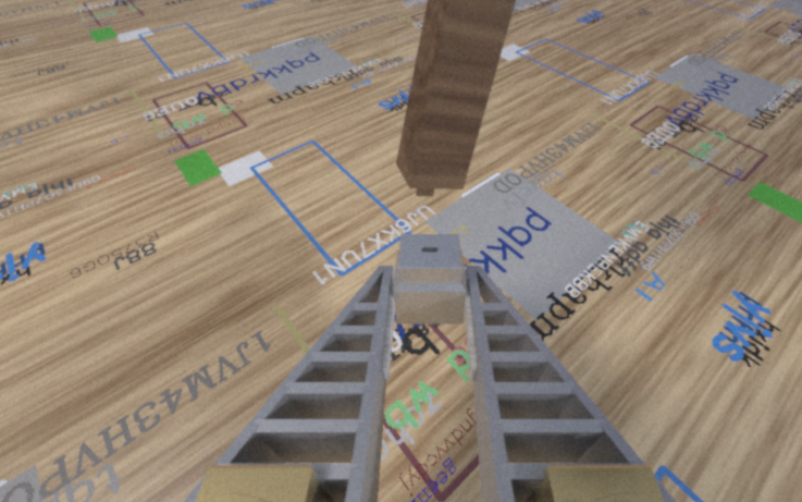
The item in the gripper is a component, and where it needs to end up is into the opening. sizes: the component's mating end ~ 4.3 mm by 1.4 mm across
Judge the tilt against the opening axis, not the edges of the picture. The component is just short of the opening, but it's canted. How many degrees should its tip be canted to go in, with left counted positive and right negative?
-12.3°
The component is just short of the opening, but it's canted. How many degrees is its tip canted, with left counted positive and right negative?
+12.3°
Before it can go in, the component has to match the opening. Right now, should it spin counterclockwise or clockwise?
clockwise
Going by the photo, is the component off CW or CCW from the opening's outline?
It's off 19.2° CCW.
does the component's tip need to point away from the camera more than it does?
yes
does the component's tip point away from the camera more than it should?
no
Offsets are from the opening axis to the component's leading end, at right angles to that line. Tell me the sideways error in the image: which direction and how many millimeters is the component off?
Left, 1.2 mm
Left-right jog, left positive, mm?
-1.2 mm
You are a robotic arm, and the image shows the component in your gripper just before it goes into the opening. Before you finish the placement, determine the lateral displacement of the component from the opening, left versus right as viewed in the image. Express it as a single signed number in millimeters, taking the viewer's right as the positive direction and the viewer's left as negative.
-1.2 mm
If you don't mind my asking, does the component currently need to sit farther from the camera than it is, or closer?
farther
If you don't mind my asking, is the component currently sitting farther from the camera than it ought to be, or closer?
closer
